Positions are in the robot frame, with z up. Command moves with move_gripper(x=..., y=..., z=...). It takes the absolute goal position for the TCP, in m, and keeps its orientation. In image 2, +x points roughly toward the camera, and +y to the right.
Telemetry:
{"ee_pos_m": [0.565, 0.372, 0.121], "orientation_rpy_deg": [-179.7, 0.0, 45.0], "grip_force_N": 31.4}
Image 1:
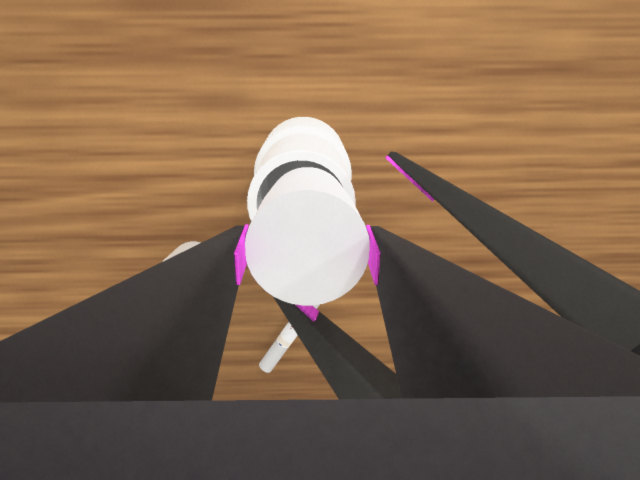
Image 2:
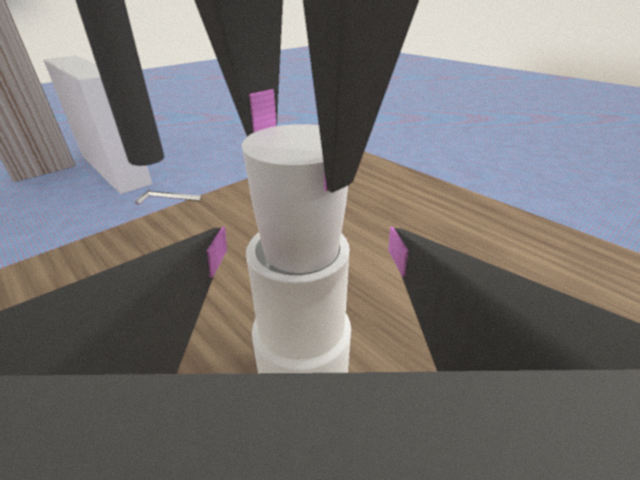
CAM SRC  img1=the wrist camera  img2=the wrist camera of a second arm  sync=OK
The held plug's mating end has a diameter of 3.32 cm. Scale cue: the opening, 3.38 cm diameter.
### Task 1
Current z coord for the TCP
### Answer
0.121 m
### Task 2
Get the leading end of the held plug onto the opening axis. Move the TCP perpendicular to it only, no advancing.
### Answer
move_gripper(x=0.563, y=0.370, z=0.121)
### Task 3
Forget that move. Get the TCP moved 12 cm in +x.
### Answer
move_gripper(x=0.685, y=0.372, z=0.121)
